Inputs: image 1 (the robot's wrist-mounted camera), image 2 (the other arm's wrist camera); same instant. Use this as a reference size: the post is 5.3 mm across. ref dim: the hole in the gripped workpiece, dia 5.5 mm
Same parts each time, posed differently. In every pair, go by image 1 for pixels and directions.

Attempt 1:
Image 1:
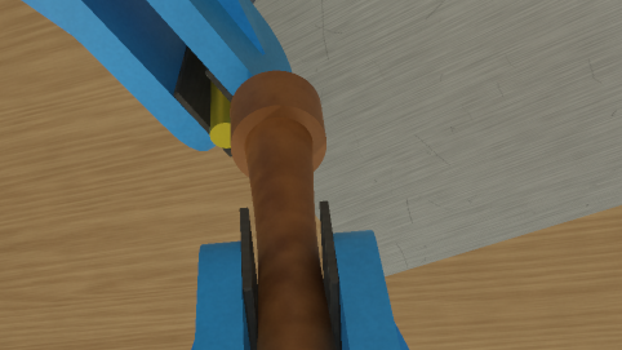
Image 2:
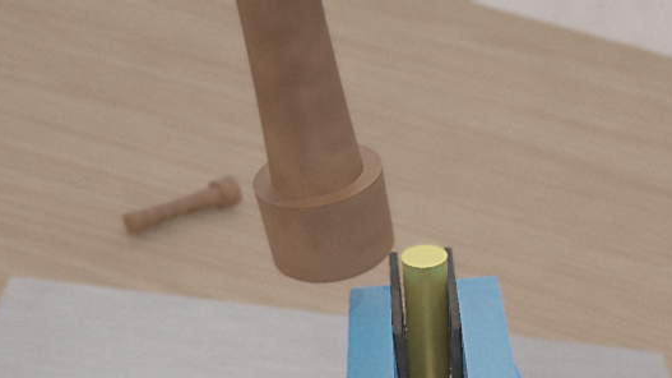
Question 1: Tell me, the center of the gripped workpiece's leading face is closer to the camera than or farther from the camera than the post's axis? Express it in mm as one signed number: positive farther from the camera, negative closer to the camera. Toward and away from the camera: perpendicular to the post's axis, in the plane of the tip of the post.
-6.6
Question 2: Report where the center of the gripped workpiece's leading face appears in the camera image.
(275, 110)
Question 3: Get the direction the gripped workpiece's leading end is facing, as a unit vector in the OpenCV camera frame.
[-0.07, -0.70, 0.71]

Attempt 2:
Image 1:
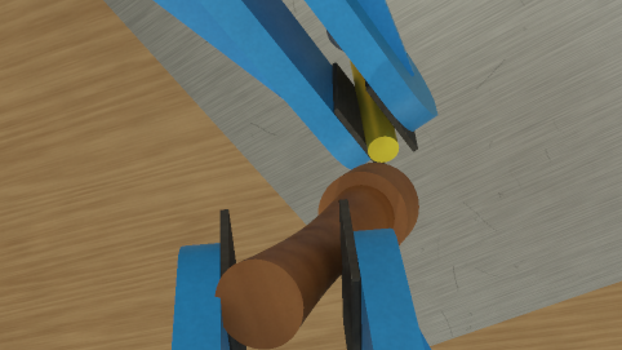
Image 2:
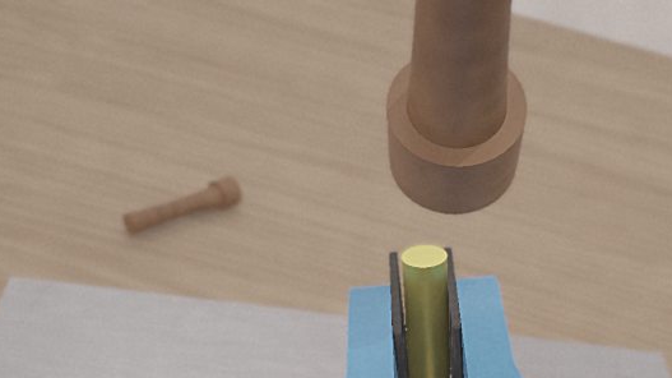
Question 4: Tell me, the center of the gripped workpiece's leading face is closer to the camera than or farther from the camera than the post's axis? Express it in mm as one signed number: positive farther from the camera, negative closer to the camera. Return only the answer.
+2.2
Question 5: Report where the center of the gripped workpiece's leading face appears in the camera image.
(376, 205)
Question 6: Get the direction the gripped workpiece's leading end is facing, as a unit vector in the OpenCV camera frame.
[0.29, -0.28, 0.91]
